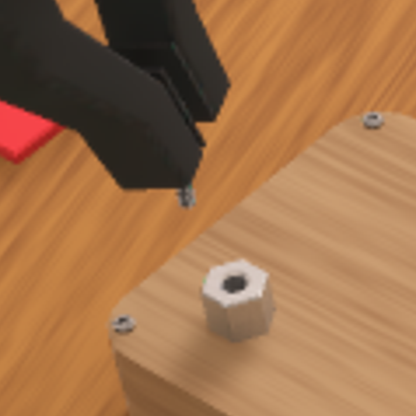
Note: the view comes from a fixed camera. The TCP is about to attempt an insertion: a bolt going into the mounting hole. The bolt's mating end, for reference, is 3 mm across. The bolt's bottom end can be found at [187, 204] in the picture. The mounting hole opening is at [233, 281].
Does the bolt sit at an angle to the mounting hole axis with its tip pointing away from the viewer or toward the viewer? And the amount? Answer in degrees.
Hard to tell from this view: probably between 24° toward and 41° away. I'd look again from closer, or from another side.

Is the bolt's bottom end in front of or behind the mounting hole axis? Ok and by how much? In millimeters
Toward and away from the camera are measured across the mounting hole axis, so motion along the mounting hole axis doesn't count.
Behind, 3 mm

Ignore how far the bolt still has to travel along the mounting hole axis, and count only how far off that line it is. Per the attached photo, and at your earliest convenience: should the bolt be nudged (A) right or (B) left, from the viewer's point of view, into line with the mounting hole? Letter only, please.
A
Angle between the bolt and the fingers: 18°
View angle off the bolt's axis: 56°
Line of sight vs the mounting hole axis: 48°
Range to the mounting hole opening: 57.2 cm
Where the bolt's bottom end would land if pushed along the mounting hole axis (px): [204, 277]
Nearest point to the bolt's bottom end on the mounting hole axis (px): [217, 209]
